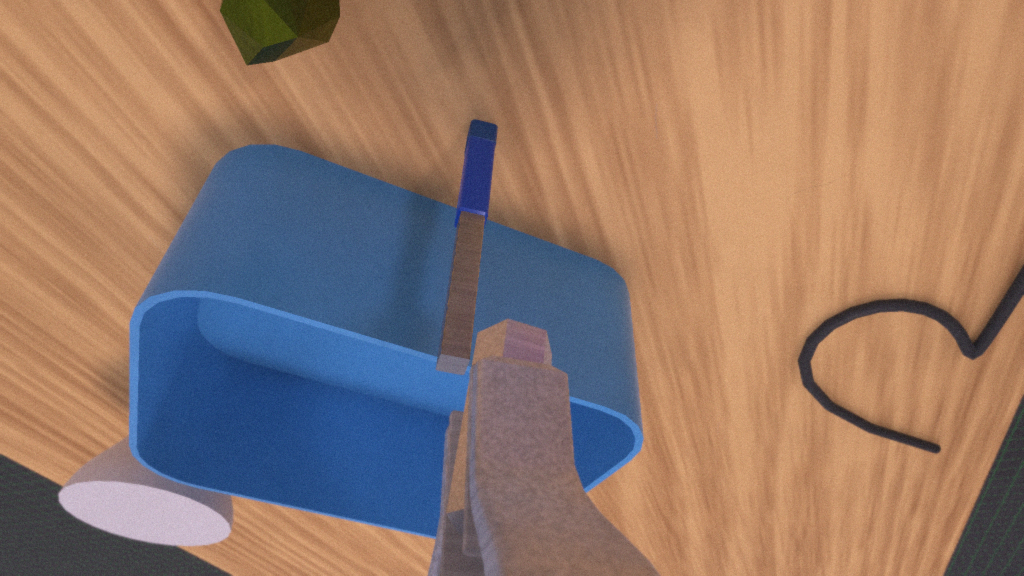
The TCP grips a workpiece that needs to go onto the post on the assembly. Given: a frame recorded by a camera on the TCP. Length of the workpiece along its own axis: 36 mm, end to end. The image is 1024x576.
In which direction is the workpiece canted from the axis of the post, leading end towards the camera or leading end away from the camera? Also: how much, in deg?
0°
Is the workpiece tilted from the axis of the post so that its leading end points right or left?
Right
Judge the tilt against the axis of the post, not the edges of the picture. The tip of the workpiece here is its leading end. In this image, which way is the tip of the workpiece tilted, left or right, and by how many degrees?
Right, 3 degrees
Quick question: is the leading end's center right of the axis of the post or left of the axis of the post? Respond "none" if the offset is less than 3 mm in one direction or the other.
Right
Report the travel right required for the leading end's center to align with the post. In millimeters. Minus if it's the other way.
-12.2
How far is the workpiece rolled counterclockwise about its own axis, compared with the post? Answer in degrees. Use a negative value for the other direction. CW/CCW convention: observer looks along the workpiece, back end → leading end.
-5
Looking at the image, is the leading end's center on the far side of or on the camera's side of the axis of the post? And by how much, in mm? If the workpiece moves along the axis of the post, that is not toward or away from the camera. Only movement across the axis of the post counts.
14.4 mm to the camera's side
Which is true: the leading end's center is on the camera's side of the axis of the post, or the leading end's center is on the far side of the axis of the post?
Camera's side
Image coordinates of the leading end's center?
(515, 342)
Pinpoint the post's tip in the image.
(452, 364)
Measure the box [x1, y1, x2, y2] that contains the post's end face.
[435, 353, 470, 375]
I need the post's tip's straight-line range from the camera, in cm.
13.8 cm
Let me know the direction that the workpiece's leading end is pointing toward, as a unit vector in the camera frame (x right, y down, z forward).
[0.11, -0.74, 0.66]
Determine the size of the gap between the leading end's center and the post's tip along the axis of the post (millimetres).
3.4
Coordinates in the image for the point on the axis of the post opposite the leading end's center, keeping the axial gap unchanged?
(450, 378)
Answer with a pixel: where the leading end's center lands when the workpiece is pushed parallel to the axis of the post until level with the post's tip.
(516, 328)
